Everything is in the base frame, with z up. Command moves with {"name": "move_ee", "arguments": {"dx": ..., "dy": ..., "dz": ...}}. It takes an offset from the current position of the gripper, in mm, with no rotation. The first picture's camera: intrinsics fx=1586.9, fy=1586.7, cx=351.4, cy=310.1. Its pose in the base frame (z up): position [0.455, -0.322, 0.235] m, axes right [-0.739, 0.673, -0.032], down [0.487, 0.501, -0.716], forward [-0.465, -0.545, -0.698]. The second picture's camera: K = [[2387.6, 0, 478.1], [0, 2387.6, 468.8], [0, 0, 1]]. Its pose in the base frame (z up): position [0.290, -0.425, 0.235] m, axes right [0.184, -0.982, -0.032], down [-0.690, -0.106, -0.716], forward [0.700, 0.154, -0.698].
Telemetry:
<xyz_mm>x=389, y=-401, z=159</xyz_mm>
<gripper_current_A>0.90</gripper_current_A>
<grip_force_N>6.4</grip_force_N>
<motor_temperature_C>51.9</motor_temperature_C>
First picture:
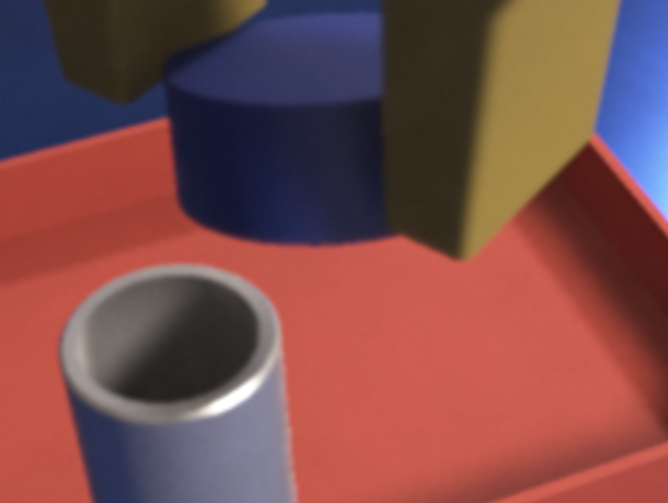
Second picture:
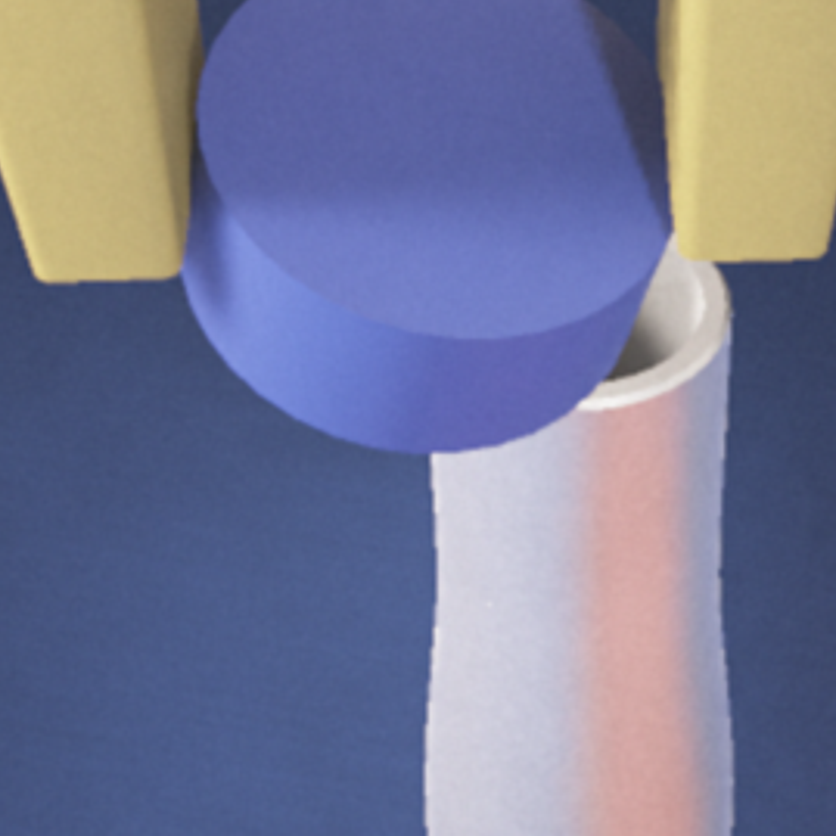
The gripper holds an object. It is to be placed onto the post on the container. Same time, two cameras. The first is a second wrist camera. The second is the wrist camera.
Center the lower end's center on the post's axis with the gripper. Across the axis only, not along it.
{"name": "move_ee", "arguments": {"dx": 13, "dy": -7, "dz": 0}}
